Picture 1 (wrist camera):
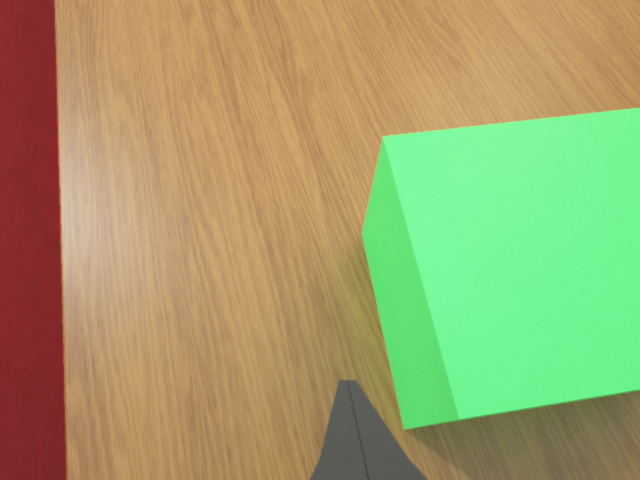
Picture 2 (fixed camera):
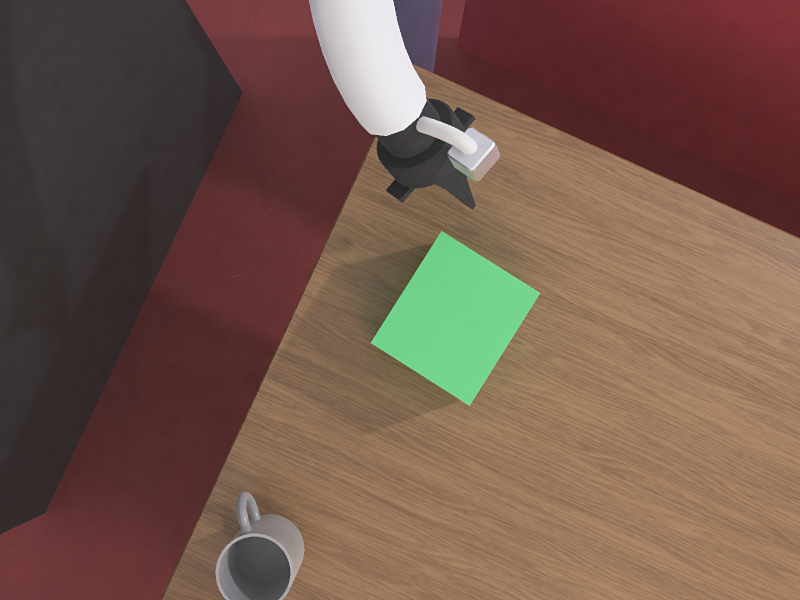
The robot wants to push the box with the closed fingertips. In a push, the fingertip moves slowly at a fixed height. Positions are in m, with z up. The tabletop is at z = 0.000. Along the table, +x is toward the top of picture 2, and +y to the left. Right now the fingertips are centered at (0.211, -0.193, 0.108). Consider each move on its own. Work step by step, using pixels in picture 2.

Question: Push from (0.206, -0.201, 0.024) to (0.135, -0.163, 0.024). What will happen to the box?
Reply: Center of mass: (452, 319)
Path: (471, 220) to (438, 284)
Looking along the push, its line passes 0.032 m right of the center of mass.
Pushing on the right turns it counterclockwise.
Answer: It slides, and turns counterclockwise by about 20° (seen from above).

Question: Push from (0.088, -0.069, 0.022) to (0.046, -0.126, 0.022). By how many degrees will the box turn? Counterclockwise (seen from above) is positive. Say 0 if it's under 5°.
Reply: Center of mass: (452, 319)
Path: (353, 325) to (404, 363)
Looking along the push, its line passes 0.071 m right of the center of mass.
Pushing on the right turns it counterclockwise.
Answer: 21

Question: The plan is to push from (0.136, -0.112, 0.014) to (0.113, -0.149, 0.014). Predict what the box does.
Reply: Center of mass: (452, 319)
Path: (392, 283) to (425, 304)
The line of the push goes through the center of mass.
That leaves almost no lever to turn it.
Answer: It slides along with almost no turn.

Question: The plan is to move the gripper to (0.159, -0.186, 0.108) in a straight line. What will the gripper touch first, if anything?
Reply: Path of the gripper's tip: (469, 205) to (463, 255)
Height above the table: 0.108 m to 0.108 m
Nothing is in the way.
Answer: Nothing

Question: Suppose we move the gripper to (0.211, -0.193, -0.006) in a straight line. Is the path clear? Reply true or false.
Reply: Path of the gripper's tip: (469, 205) to (462, 220)
Height above the table: 0.108 m to -0.006 m
After 0.105 m, a finger hits the table at (459, 216).
Answer: false
